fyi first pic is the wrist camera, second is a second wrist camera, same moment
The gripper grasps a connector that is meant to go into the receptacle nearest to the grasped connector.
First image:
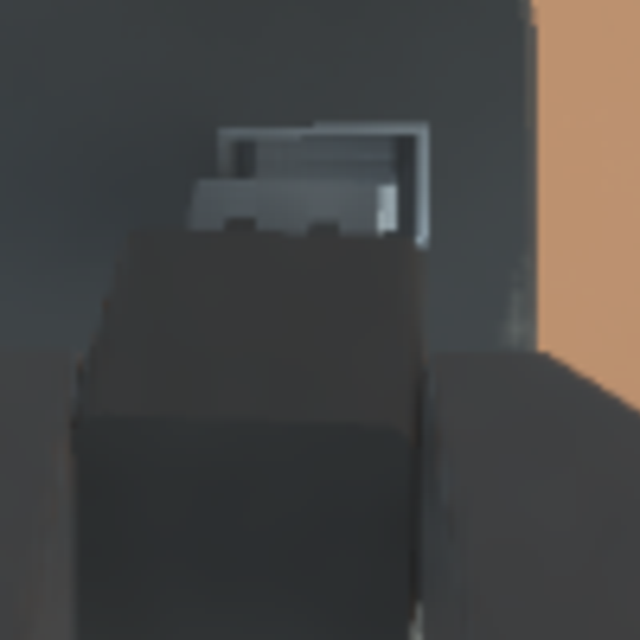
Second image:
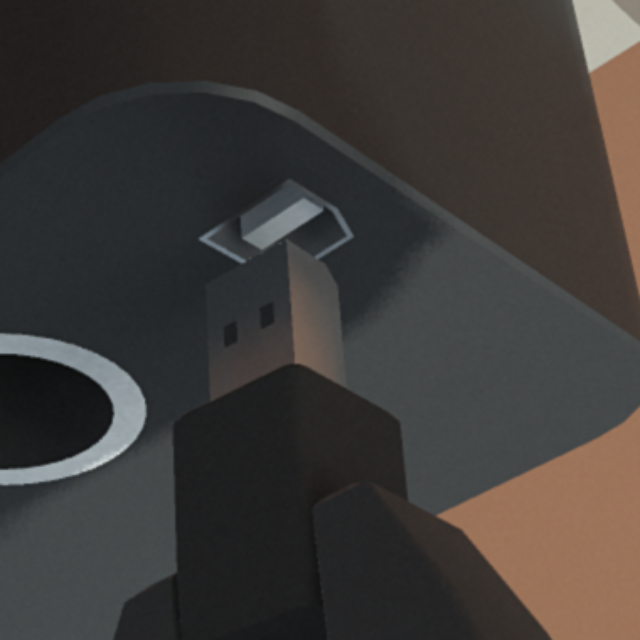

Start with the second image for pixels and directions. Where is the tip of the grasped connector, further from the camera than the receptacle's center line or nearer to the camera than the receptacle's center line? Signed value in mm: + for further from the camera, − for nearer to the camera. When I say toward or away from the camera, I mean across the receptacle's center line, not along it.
1.6
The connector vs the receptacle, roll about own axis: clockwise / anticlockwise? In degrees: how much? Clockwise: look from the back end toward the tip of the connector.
2° clockwise
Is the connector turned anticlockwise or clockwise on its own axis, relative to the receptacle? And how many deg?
2° clockwise
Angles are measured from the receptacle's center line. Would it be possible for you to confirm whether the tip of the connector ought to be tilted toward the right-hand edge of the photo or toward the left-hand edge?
It ought to be tilted toward the left-hand edge.
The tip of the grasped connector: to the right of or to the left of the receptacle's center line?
Left
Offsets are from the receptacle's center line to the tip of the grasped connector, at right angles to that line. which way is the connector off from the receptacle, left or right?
left
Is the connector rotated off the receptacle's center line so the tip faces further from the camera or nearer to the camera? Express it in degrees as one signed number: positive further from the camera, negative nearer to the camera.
-2
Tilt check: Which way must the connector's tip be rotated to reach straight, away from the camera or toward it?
The tip must be rotated 2° away from the camera.
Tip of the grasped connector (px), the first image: (288, 257)
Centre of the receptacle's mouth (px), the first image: (325, 216)
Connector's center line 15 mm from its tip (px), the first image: (267, 398)
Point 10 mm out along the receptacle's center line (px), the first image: (324, 301)
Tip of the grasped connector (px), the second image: (277, 278)
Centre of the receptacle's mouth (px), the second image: (283, 232)
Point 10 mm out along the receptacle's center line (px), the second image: (294, 343)
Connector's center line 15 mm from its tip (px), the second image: (289, 455)
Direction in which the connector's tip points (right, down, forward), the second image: [-0.08, -0.89, 0.45]
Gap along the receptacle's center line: 3.0 mm
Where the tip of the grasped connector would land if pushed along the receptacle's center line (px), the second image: (274, 246)
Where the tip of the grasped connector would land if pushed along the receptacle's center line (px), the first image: (289, 232)
